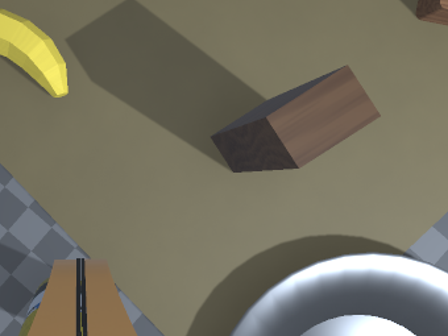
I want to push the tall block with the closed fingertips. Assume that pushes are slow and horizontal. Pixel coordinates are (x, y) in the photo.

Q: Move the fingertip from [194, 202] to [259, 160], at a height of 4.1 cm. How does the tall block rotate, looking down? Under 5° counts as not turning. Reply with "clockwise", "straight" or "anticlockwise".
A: anticlockwise
